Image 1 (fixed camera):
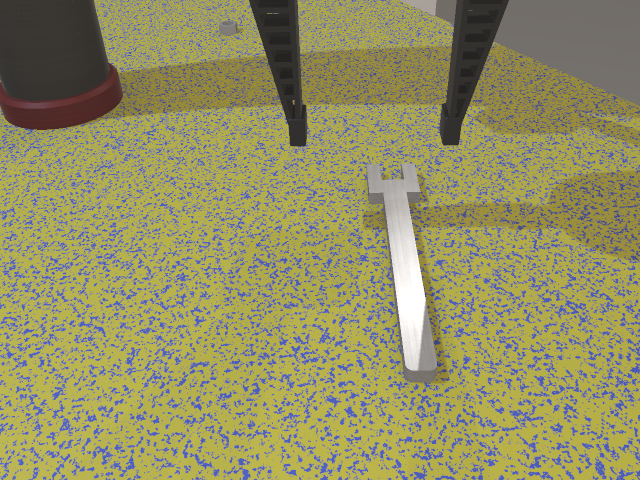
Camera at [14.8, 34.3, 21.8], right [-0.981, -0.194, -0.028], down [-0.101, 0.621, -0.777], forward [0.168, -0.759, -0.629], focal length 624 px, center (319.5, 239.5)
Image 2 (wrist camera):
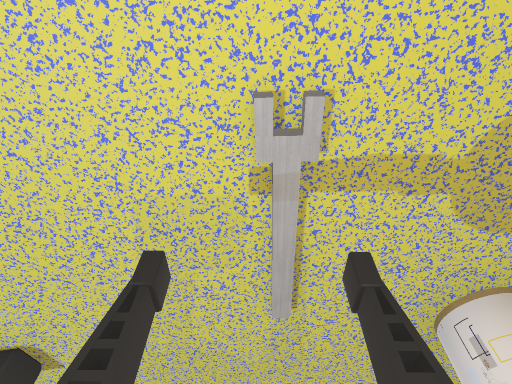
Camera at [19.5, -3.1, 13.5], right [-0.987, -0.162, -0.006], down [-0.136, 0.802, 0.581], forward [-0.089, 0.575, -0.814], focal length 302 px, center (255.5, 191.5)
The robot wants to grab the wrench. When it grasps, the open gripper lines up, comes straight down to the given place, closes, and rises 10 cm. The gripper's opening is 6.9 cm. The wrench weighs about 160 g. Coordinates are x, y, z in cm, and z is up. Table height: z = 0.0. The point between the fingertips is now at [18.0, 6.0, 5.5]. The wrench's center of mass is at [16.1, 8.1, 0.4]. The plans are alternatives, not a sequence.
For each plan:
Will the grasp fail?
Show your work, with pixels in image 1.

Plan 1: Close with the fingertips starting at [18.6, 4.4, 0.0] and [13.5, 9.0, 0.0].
Open fingertips: [365, 206] and [449, 266]
Their height above the table: 0.0 cm
Way in: a finger hits the wrench at [374, 189].
Answer: Yes.

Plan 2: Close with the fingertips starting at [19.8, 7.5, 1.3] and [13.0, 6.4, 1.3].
Open fingertips: [335, 218] and [463, 218]
Their height above the table: 1.3 cm
Way in: clear.
Between the pads: nothing. They close 0.5 cm short of it.
Answer: Yes.

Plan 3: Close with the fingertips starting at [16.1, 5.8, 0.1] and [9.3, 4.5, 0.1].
Open fingertips: [405, 222] and [527, 220]
Their height above the table: 0.1 cm
Way in: a finger hits the wrench at [404, 206].
Answer: Yes.

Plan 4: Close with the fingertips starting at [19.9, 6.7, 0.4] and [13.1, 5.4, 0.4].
Open fingertips: [337, 222] and [459, 219]
Their height above the table: 0.4 cm
Way in: clear.
The fingers overlap it by 0.4 cm from their tips.
Width at the pads: 1.3 cm
Once gripped, the pads press on it head-on.
Weight: about 160 g
Center of mass: [401, 243], 2.1 cm horizontally from the middle of where it's gripped
The pads can hold that.
Answer: No.

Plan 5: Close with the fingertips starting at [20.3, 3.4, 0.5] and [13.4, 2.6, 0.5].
Open fingertips: [340, 187] and [455, 190]
Their height above the table: 0.5 cm
Way in: clear.
The fingers overlap it by 0.3 cm from their tips.
Width at the pads: 3.0 cm
Once gripped, the pads press on it head-on.
Weight: about 160 g
Center of mass: [401, 243], 5.2 cm horizontally from the middle of where it's gripped
The pads can hold that.
Answer: No.

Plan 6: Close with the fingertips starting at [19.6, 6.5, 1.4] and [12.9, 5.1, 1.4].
Open fingertips: [341, 205] and [465, 202]
Their height above the table: 1.4 cm
Way in: clear.
Between the pads: nothing. They close 0.6 cm short of it.
Answer: Yes.
